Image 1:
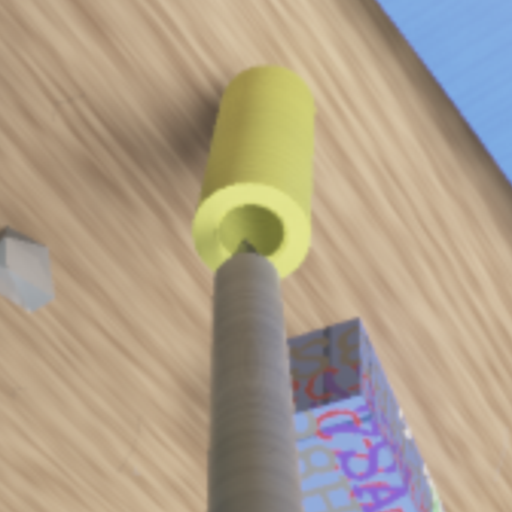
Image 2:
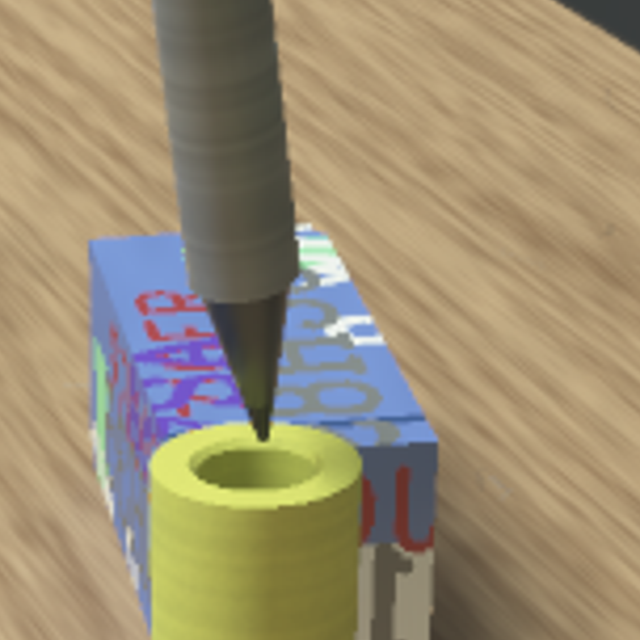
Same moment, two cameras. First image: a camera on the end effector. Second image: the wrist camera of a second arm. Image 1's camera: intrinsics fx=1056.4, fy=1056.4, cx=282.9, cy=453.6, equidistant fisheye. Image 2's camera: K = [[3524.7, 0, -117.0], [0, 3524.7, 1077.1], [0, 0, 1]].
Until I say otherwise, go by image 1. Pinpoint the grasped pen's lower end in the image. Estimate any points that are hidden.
(245, 241)

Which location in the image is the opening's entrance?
(250, 235)

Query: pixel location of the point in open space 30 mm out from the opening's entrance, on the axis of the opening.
(236, 346)

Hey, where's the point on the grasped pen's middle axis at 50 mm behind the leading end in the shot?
(251, 403)

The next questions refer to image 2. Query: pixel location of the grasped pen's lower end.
(263, 439)

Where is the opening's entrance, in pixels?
(255, 463)

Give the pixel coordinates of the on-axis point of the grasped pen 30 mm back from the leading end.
(226, 125)

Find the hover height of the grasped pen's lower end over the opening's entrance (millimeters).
2.6 mm

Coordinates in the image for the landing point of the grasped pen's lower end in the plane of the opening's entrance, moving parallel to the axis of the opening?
(263, 465)

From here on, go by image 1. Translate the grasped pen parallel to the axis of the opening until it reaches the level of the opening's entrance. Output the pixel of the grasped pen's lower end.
(246, 233)

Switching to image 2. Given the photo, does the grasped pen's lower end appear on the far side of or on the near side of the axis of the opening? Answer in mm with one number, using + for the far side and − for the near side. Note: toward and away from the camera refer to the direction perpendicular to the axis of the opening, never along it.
-0.5

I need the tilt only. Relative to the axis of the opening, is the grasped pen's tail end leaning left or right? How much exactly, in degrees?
Left, 7°

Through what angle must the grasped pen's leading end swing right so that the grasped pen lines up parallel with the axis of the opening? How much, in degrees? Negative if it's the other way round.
-7

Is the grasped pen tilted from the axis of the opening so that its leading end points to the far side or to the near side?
Far side

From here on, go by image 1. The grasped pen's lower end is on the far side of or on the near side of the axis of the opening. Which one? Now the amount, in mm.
Near side, 0.2 mm

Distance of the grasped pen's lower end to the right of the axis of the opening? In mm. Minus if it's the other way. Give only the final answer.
-0.8

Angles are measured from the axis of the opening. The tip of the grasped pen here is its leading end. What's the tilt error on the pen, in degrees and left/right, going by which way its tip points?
4° left

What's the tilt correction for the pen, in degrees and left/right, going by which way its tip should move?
4° right
